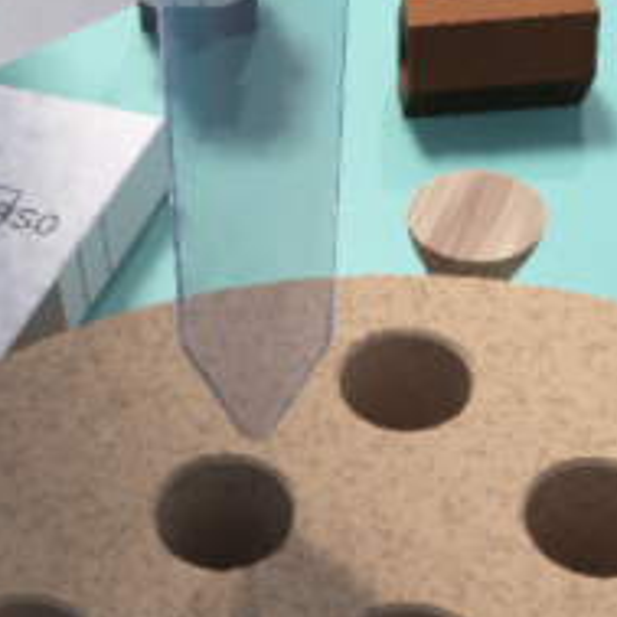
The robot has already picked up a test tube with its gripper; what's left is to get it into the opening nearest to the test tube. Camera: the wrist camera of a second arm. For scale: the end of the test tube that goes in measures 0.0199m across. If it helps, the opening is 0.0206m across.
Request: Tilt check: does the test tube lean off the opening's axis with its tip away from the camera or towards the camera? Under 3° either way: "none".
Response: none
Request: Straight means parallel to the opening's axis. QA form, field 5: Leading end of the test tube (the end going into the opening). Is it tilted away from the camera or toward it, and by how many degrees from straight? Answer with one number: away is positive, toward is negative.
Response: -2°
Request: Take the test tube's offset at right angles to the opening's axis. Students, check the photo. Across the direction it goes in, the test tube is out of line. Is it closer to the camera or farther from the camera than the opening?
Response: Farther
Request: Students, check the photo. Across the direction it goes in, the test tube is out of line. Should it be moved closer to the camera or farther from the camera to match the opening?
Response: Closer
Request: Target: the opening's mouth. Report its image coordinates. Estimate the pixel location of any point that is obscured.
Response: [223, 510]
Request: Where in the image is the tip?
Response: [256, 428]
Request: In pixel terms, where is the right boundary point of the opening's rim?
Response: [294, 506]
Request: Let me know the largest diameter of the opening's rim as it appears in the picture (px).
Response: 141 px
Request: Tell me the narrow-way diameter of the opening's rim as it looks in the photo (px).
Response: 109 px
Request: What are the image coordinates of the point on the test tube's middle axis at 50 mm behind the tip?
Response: [253, 108]
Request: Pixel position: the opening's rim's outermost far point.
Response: [221, 457]
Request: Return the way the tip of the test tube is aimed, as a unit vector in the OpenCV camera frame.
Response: [0.06, 0.59, 0.81]
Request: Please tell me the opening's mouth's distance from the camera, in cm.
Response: 20.0 cm
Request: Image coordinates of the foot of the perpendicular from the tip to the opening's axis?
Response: [220, 457]
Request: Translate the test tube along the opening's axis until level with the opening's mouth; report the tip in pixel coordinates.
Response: [258, 482]
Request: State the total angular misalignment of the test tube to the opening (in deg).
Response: 2°
